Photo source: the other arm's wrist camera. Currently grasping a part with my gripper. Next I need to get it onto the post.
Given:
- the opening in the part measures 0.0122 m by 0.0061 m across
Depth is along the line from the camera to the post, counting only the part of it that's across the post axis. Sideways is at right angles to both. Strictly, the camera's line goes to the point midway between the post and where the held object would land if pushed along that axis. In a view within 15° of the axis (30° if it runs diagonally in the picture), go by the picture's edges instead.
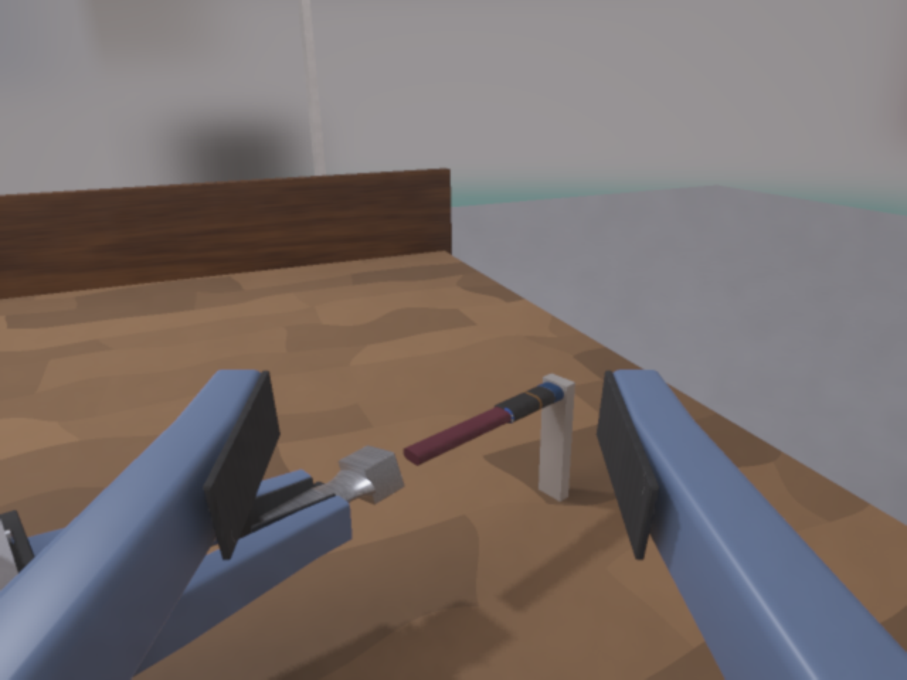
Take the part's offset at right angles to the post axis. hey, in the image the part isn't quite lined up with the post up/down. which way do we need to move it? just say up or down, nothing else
down

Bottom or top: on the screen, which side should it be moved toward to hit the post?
bottom

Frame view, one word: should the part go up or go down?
down

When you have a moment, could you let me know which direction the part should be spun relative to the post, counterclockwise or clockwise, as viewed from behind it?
Clockwise

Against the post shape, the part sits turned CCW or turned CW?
CCW

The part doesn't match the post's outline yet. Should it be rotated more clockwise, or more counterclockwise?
It should be rotated more clockwise.

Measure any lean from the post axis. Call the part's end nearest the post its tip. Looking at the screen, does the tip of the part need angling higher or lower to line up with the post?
Lower

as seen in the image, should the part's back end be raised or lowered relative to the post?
it should be raised.

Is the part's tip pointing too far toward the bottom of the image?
No

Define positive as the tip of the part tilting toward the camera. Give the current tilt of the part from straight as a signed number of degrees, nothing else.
3

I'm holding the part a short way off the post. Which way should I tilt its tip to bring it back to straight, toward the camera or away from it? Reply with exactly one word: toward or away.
away

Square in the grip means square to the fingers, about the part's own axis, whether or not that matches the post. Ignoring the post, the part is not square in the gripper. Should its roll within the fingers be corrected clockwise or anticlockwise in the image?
Clockwise
